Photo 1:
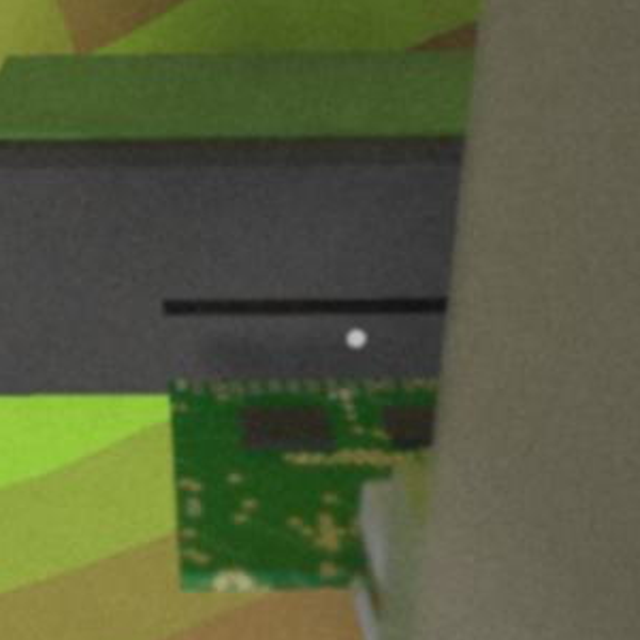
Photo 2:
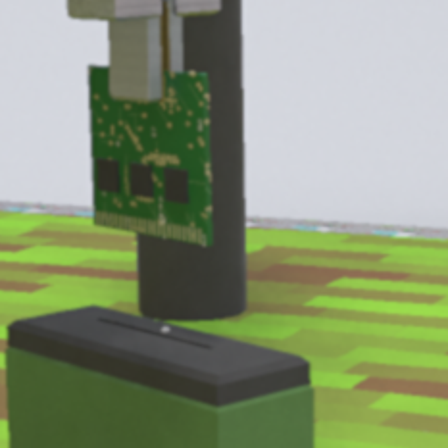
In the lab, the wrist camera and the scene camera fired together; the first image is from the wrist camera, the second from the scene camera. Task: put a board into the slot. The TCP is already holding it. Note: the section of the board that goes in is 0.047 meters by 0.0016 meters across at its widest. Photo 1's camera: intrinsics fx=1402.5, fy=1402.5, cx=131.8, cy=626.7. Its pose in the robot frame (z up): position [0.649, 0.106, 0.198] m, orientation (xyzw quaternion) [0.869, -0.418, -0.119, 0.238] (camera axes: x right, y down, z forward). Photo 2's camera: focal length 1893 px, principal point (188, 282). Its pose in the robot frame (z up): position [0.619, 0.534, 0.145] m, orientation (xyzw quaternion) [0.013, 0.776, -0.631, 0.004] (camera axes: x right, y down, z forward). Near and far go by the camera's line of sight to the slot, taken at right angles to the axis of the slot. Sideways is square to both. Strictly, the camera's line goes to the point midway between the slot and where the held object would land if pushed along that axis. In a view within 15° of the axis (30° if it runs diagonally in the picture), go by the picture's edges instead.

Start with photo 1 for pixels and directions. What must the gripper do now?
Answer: It's lined up and straight, so guide it straight in.

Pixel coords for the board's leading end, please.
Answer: (390, 384)

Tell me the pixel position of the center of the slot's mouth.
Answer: (358, 306)

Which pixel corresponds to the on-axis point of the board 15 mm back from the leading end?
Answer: (414, 441)

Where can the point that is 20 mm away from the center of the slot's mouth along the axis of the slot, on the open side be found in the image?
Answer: (382, 364)

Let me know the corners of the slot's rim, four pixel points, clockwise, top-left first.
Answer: (164, 300), (553, 297), (551, 312), (164, 315)

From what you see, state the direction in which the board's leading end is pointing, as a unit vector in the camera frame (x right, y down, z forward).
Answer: [0.00, -0.51, 0.86]

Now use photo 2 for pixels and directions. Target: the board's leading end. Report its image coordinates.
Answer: (150, 234)

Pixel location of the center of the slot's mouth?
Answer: (153, 332)

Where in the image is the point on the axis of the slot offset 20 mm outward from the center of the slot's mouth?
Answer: (151, 257)

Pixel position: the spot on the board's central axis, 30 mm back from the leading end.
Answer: (147, 119)

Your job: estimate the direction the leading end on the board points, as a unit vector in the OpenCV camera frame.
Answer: [0.03, 0.98, 0.20]

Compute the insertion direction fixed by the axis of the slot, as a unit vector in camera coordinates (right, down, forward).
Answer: [0.02, 0.98, 0.20]

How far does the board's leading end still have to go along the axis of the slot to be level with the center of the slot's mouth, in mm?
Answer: 26 mm

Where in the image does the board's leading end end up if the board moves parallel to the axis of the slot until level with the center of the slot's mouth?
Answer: (153, 332)

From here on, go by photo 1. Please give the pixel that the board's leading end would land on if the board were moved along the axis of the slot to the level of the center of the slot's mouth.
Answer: (358, 306)
